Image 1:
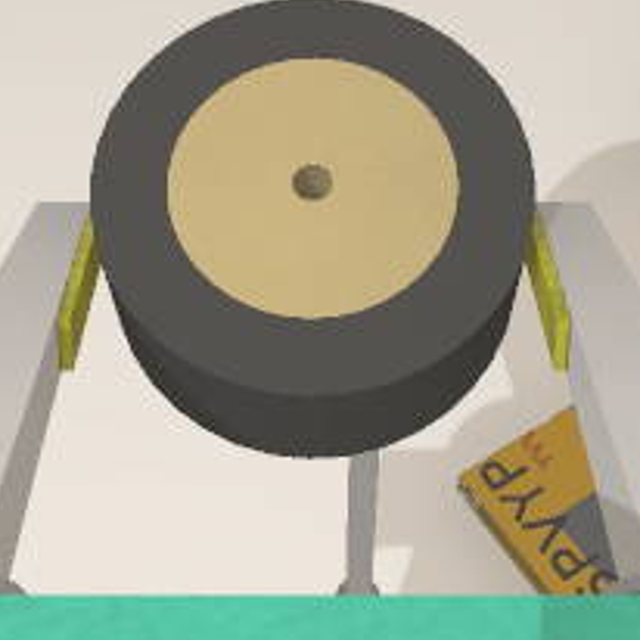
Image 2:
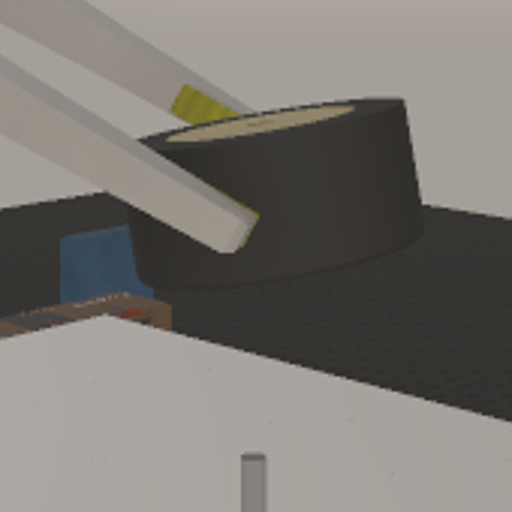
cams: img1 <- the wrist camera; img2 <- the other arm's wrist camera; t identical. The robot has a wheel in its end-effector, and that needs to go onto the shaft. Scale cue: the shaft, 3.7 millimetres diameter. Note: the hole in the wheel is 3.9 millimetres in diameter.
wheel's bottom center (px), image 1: [314, 265]
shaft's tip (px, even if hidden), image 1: [365, 418]
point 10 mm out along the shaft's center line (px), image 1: [367, 375]
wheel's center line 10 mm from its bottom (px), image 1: [313, 225]
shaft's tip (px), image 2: [253, 457]
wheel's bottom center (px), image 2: [282, 255]
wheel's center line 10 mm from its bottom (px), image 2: [271, 188]
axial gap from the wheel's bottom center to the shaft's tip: 28 mm
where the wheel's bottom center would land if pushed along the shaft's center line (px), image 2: [281, 445]
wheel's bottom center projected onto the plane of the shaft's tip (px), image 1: [315, 398]
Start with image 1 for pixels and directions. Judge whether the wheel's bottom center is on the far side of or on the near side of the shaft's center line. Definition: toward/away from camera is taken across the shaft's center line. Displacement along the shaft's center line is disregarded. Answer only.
far side
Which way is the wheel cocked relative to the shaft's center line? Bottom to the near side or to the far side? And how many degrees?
10° to the far side
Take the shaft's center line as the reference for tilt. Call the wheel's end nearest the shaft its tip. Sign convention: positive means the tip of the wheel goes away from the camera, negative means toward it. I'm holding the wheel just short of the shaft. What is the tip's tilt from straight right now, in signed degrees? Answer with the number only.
10
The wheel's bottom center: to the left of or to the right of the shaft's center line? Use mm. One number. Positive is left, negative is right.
6
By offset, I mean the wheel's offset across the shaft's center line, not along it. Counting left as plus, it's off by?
6 mm
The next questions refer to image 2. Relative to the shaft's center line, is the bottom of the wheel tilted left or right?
right
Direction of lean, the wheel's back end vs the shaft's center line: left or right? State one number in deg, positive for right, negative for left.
-10
